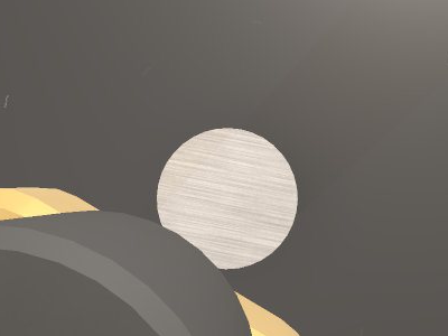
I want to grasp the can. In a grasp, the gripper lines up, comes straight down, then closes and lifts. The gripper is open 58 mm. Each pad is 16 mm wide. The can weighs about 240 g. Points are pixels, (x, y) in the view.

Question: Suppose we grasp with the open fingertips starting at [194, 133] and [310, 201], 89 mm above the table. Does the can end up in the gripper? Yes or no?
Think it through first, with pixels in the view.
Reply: Way in: clear.
The fingers overlap it by 45 mm from their tips.
Width at the pads: 50 mm
Once gripped, the pads press on it about 15° from head-on.
Weight: about 240 g
Center of mass: [238, 196], 15 mm horizontally from the middle of where it's gripped
The pads can hold that.
Answer: Yes
